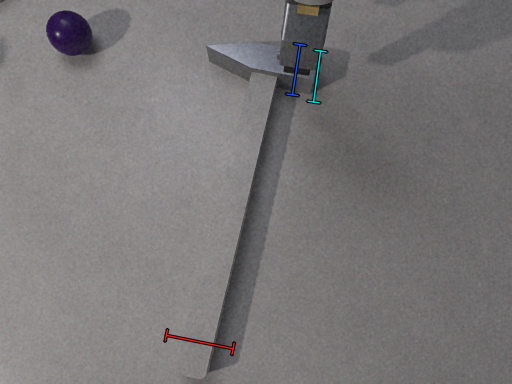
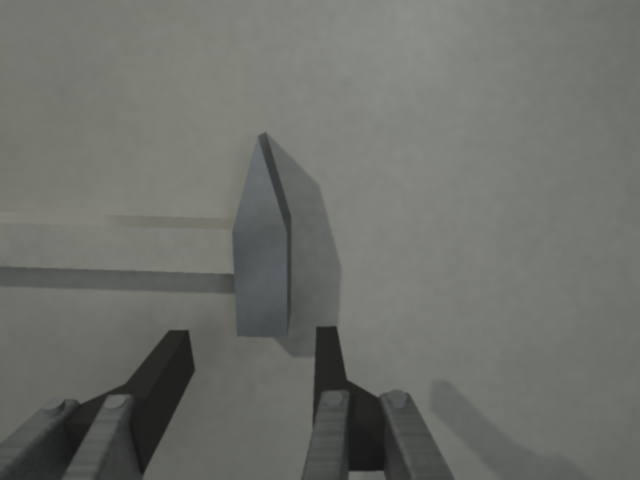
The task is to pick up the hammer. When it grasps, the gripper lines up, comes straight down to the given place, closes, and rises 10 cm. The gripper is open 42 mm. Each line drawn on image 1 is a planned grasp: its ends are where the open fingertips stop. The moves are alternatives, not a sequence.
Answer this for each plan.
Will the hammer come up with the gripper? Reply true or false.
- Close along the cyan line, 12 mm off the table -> true
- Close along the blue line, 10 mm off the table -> true
